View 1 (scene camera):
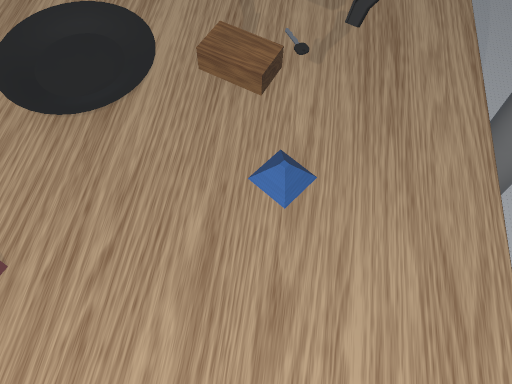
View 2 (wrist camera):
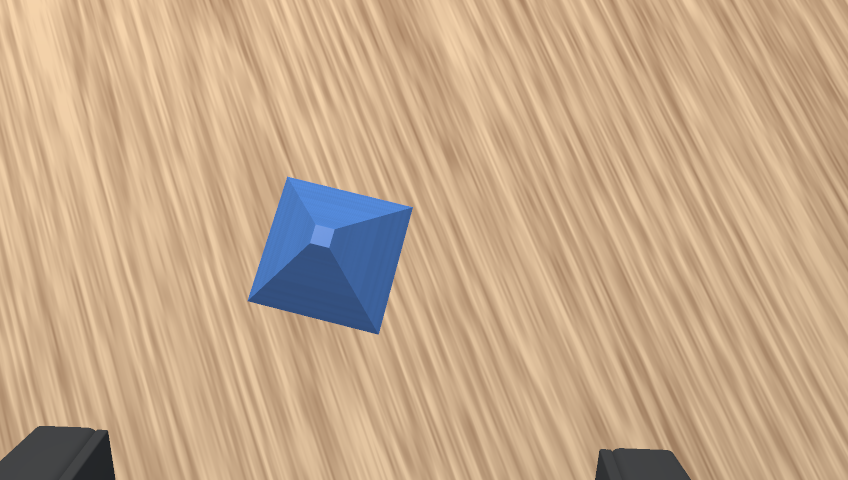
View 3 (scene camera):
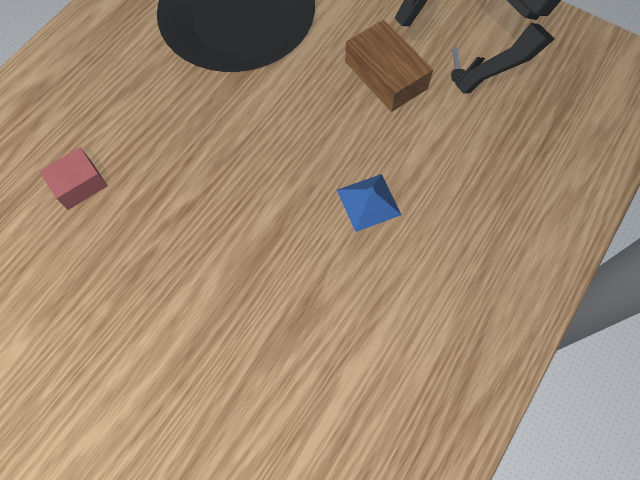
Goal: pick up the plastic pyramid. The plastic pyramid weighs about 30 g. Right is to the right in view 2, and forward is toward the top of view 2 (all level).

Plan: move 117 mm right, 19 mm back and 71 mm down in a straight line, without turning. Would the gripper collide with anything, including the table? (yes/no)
no
